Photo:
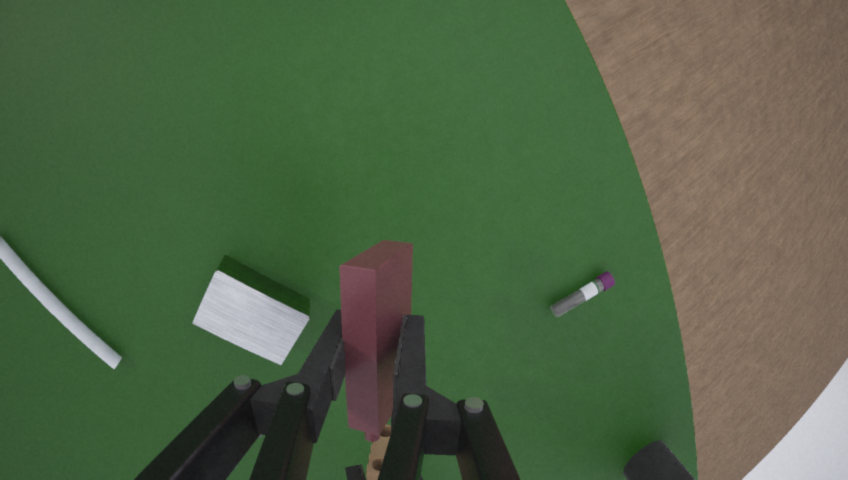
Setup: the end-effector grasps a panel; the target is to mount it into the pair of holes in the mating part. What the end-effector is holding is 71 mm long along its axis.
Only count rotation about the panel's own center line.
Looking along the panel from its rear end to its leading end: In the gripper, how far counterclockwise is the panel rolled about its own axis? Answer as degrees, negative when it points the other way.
-15
